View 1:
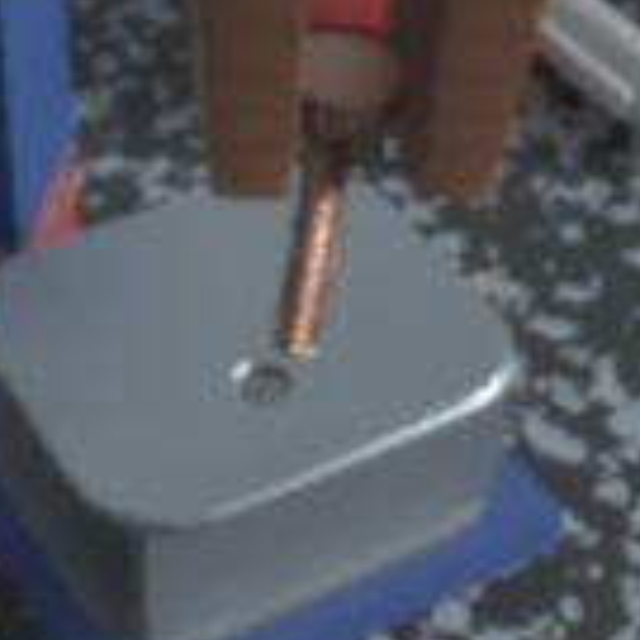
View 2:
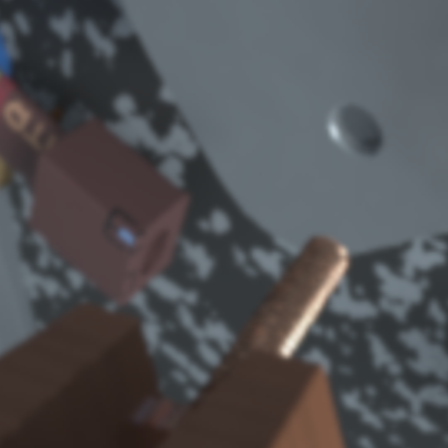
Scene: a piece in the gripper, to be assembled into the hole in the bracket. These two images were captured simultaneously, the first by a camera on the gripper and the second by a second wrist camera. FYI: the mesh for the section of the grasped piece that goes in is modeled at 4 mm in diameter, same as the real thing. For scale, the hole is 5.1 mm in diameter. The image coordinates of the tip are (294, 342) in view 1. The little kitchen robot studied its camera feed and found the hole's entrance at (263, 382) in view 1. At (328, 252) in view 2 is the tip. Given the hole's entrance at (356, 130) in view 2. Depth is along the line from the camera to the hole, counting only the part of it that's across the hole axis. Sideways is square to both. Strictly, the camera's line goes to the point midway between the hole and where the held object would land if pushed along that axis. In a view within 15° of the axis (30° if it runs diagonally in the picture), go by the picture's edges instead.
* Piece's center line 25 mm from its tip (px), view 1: (338, 100)
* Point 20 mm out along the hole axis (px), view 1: (269, 211)
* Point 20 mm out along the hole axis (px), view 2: (235, 249)
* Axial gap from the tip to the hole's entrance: 10.5 mm
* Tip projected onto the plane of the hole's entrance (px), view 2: (384, 190)
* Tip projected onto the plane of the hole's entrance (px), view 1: (289, 429)

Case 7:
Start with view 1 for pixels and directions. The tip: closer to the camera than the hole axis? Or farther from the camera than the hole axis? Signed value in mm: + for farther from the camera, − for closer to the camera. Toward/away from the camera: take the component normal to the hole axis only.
-5.7

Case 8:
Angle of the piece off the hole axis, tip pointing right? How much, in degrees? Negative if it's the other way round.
-6

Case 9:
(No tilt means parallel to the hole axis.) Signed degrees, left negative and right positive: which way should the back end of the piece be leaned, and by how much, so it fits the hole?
-6°

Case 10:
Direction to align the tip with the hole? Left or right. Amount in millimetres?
Left, 2.5 mm

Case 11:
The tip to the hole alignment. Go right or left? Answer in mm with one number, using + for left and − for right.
2.5
